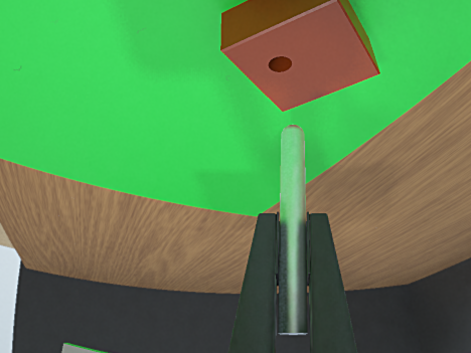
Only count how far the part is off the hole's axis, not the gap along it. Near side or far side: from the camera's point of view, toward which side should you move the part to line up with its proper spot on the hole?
Far side
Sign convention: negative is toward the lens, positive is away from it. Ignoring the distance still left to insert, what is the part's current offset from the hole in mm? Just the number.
-2
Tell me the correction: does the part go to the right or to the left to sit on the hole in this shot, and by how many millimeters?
To the left, 2 millimeters
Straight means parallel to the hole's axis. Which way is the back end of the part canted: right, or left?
It's canted left.
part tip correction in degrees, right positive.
-6
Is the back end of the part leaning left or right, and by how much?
Left, 6°
